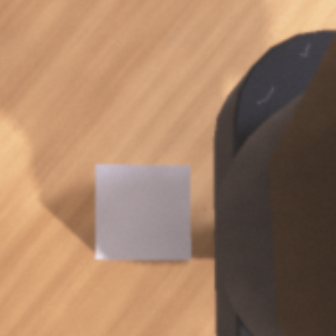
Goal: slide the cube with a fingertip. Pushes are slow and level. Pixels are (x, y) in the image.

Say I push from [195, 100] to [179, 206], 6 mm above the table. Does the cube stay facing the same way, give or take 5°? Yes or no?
No
